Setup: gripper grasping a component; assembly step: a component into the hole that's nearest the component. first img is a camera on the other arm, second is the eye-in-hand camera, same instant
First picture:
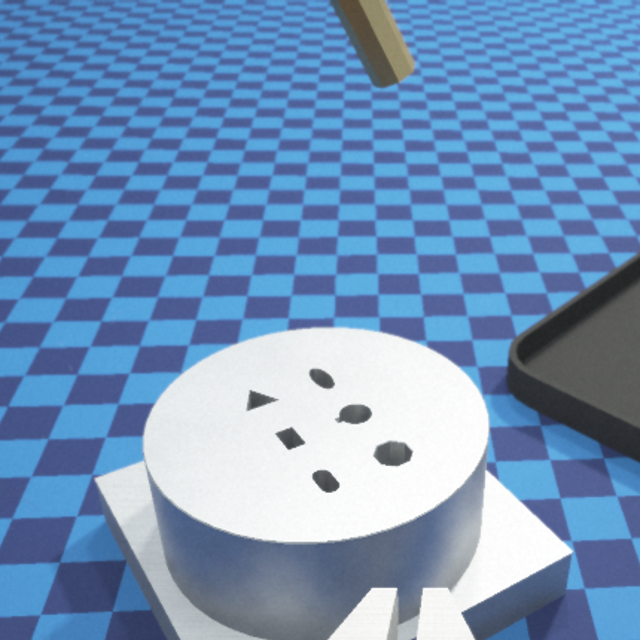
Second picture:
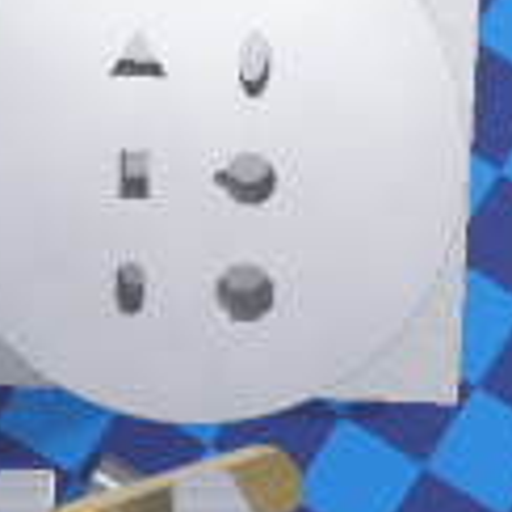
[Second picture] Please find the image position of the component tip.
x=265, y=484
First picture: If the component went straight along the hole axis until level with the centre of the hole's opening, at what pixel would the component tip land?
x=394, y=448
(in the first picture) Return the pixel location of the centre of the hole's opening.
x=393, y=453
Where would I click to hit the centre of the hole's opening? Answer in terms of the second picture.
x=244, y=293
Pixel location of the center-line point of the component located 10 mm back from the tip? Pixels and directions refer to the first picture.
x=369, y=25
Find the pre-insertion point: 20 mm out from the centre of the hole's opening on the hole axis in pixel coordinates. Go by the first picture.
x=393, y=385
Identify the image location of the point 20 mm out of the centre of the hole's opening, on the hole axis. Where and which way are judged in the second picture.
x=246, y=327
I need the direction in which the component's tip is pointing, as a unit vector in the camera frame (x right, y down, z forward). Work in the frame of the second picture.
[0.40, 0.10, 0.91]
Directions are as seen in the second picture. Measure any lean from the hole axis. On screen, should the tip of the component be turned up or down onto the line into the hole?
up
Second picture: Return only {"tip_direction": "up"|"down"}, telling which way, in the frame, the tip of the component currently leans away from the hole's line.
{"tip_direction": "down"}
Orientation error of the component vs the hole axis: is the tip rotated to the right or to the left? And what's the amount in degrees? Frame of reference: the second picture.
right, 24.2°
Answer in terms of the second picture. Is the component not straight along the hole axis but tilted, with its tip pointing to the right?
yes
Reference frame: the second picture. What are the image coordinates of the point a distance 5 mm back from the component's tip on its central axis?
x=247, y=491
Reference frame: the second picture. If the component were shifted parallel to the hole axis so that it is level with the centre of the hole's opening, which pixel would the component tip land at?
x=252, y=286
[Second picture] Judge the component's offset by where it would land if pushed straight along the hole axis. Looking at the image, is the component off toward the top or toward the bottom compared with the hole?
It's off toward the top of the image.
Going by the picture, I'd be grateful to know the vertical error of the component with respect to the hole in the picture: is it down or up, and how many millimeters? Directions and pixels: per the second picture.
Up, 1.1 mm
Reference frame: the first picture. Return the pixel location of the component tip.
x=394, y=75
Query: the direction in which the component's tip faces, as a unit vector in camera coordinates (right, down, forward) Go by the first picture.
[0.39, 0.69, 0.61]
